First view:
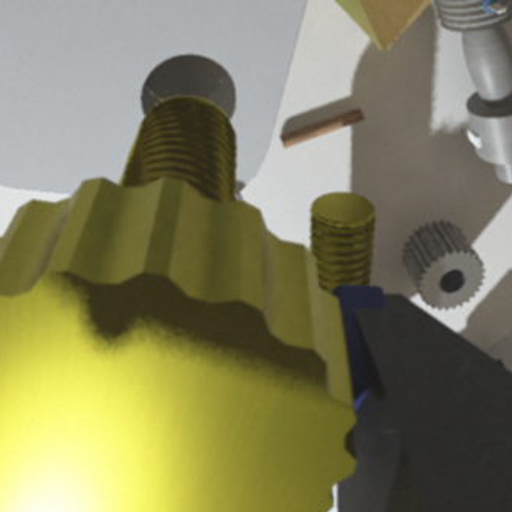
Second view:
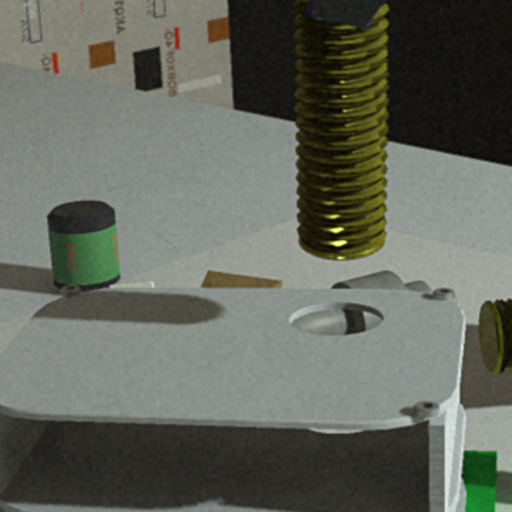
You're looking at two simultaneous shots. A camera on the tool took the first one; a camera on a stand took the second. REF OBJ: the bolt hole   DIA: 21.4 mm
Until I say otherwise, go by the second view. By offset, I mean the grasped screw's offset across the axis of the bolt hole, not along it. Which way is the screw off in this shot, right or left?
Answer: It's off to the right.

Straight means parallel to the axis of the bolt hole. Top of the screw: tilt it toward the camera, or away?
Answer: Away

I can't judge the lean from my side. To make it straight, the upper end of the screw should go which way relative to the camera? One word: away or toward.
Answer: away

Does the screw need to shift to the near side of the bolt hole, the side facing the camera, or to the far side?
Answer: far

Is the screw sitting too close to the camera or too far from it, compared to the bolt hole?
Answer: Too close

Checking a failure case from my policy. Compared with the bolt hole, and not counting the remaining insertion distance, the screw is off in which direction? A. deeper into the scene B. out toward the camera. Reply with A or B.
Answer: B
